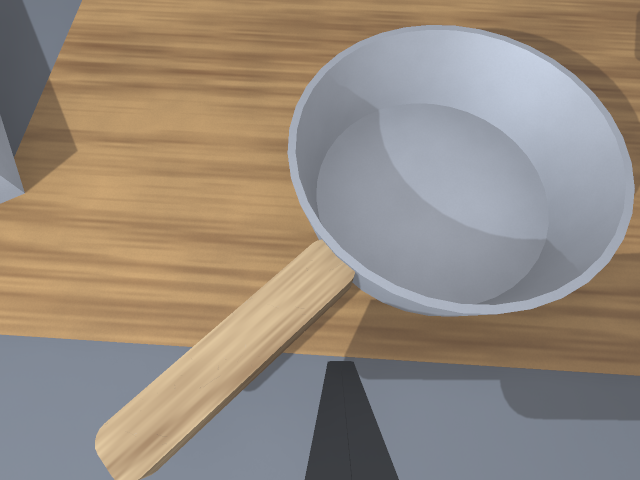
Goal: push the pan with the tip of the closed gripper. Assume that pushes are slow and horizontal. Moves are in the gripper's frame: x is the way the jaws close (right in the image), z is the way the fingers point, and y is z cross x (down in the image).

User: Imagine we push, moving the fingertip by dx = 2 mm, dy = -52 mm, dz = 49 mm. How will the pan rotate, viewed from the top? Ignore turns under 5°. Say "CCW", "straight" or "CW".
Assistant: CW

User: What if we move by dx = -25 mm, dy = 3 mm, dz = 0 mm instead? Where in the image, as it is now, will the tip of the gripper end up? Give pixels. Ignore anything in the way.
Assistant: [282, 370]

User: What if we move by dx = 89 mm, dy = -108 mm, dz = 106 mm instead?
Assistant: [487, 97]

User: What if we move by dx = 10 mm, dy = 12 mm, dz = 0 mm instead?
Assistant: [361, 387]

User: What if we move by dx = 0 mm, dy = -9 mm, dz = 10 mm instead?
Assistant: [339, 332]
